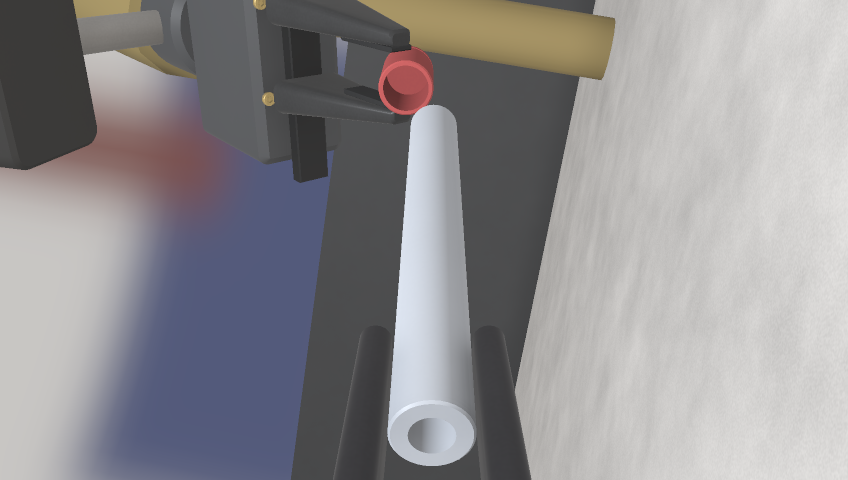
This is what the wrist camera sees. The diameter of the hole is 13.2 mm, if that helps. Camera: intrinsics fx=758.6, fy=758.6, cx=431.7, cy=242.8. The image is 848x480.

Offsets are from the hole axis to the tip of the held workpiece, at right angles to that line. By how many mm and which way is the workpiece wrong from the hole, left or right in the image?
8.0 mm right

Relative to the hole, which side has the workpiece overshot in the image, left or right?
Right

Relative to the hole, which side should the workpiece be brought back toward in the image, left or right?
Left

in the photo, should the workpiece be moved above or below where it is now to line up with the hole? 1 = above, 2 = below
1

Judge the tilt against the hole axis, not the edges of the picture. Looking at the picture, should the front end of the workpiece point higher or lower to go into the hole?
lower

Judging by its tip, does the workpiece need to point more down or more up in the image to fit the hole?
down

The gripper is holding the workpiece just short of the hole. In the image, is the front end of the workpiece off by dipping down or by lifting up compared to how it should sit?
up
